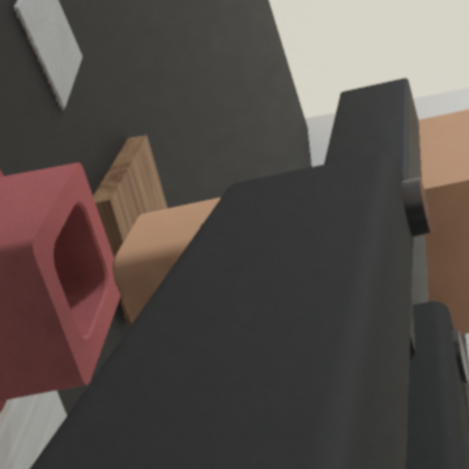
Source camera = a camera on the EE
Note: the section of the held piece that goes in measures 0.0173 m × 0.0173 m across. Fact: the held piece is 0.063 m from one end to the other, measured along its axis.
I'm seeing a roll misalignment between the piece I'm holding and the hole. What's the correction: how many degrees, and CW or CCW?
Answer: 3° CCW

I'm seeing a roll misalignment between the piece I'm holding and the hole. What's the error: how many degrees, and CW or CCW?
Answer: 3° CW

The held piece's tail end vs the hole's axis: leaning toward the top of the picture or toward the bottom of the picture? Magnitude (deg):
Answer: Up, 1°

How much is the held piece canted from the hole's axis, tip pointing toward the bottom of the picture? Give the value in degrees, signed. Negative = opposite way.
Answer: +1

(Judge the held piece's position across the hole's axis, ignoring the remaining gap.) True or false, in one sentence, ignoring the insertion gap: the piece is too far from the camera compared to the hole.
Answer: False, it is not too far from the camera.

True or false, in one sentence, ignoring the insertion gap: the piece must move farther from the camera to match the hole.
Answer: True, it must move farther from the camera.

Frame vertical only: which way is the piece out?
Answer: Toward the bottom

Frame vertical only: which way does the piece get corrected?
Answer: Toward the top

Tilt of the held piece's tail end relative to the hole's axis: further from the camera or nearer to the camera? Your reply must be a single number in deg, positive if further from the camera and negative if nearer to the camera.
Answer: -6

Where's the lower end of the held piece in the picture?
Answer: (142, 281)

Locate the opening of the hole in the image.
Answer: (83, 268)

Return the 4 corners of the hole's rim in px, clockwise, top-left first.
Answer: (80, 196), (110, 280), (85, 345), (50, 253)

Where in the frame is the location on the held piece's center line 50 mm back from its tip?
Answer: (452, 218)

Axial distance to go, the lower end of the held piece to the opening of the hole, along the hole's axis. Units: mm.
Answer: 11.4 mm

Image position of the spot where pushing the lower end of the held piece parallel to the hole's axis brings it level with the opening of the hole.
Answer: (70, 295)
